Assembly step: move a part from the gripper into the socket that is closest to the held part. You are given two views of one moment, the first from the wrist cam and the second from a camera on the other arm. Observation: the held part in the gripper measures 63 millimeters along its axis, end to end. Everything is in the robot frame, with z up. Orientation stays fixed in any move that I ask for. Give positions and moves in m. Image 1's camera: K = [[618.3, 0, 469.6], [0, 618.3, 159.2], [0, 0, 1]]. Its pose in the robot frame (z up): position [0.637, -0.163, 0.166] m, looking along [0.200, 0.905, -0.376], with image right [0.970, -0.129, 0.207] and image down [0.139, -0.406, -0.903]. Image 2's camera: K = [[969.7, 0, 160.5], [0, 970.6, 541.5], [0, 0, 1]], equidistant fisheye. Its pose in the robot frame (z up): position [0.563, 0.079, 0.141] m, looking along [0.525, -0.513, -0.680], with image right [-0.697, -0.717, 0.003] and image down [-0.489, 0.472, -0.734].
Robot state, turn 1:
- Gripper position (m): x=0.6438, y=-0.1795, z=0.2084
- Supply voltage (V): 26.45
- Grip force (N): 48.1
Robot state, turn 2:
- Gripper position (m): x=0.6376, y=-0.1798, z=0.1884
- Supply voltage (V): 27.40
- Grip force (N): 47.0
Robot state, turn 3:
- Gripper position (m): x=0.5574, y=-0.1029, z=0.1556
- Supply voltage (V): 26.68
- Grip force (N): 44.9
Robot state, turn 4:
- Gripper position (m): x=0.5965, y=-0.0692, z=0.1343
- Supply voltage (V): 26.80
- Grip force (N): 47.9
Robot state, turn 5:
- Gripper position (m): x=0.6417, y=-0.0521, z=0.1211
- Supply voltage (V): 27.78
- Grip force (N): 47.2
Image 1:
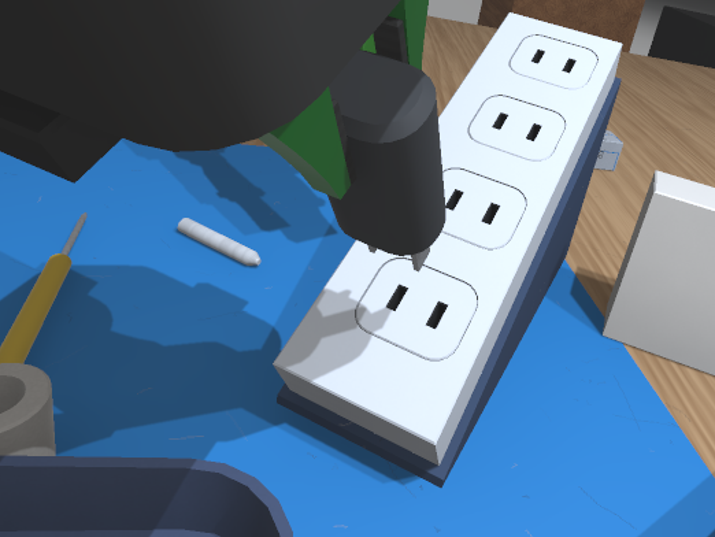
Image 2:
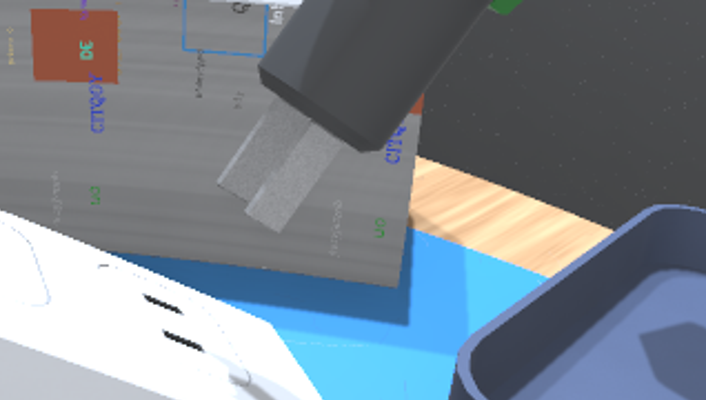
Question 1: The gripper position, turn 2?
x=0.6376, y=-0.1798, z=0.1884
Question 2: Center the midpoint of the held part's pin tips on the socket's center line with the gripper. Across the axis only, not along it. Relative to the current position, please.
x=0.0026, y=-0.0035, z=-0.0010
